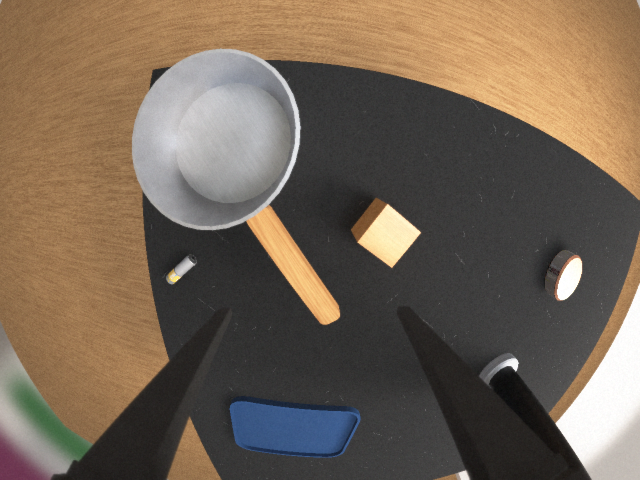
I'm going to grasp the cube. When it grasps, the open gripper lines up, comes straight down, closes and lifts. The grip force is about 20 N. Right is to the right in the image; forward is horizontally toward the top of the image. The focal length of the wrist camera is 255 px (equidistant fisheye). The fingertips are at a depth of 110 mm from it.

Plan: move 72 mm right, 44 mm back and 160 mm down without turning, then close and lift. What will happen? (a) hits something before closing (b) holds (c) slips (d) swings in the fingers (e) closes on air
e
